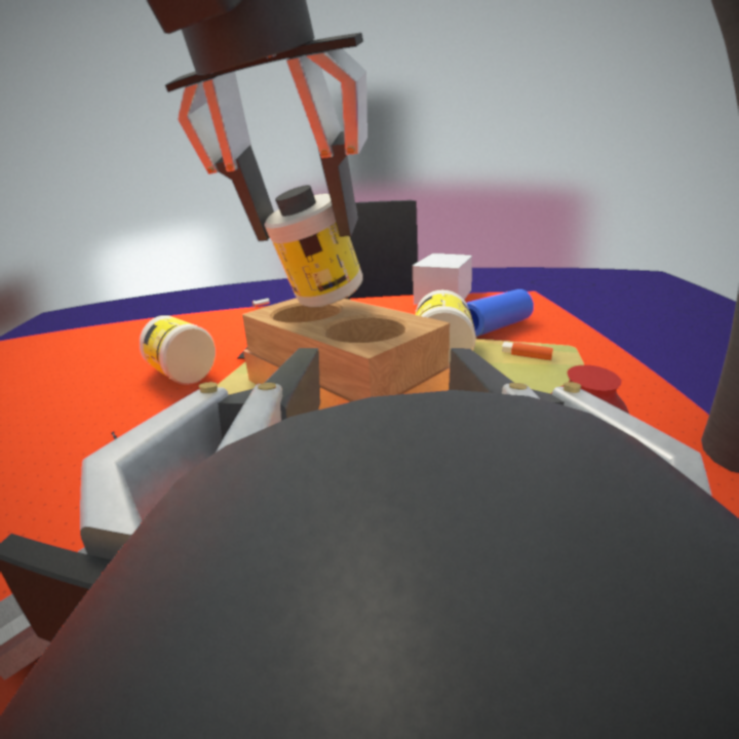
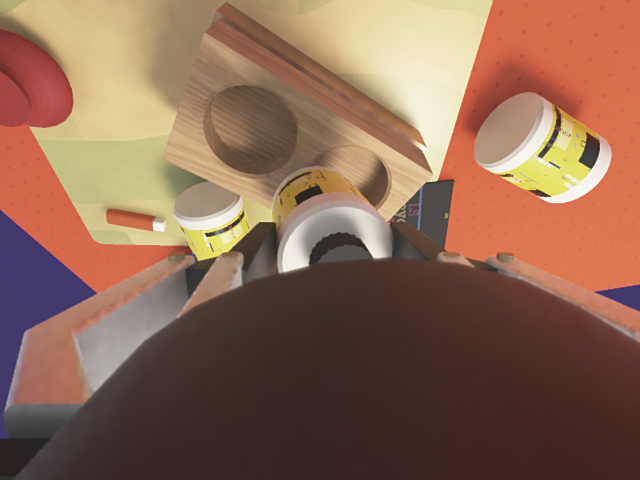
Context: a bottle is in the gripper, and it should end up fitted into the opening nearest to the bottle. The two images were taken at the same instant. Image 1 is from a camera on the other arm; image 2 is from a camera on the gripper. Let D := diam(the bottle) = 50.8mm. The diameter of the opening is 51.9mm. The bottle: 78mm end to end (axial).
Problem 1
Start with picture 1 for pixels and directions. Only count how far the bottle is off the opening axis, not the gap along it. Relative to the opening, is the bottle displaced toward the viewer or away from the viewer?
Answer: Toward the viewer

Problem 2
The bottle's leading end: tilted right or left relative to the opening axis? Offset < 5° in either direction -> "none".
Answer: Right

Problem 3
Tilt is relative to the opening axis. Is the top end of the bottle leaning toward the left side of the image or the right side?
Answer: Left side

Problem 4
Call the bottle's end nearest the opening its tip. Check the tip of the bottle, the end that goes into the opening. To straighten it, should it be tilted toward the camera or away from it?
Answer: Toward the camera
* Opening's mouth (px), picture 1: (306, 311)
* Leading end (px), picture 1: (330, 288)
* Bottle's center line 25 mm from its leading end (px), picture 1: (318, 259)
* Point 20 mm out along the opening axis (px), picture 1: (303, 285)
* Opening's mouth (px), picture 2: (346, 186)
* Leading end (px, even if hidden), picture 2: (314, 208)
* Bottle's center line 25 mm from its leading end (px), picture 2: (322, 224)
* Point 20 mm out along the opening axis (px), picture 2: (348, 206)
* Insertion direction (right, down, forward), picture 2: [0.00, -0.68, 0.74]
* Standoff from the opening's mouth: 16.0 mm
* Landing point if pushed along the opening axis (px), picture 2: (315, 192)
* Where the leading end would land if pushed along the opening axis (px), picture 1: (332, 309)

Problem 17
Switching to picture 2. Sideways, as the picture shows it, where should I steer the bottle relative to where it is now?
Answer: Further right

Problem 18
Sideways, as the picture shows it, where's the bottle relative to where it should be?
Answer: Too far left
